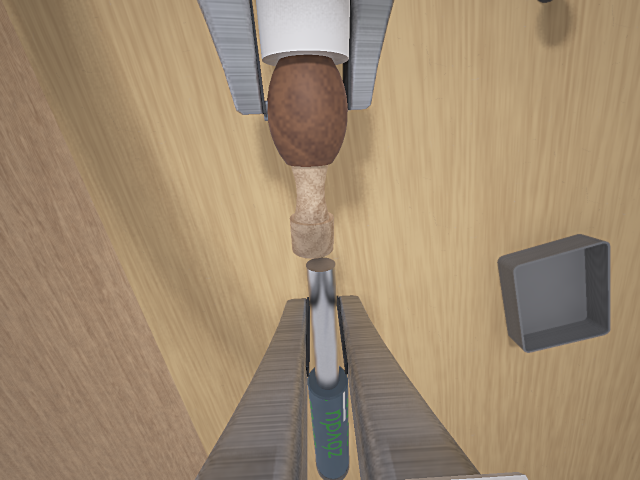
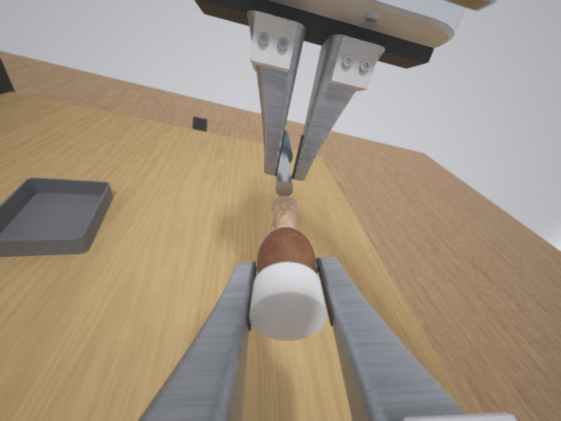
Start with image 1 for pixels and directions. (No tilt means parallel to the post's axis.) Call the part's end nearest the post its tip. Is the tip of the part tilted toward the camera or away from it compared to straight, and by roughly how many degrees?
Away from the camera, 2°
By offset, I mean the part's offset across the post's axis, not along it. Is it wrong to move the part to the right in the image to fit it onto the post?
No
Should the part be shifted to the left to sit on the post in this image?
No
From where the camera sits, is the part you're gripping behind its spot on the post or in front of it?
Behind
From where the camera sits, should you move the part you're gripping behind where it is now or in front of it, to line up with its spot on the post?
In front
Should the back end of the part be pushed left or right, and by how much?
Left, 2°
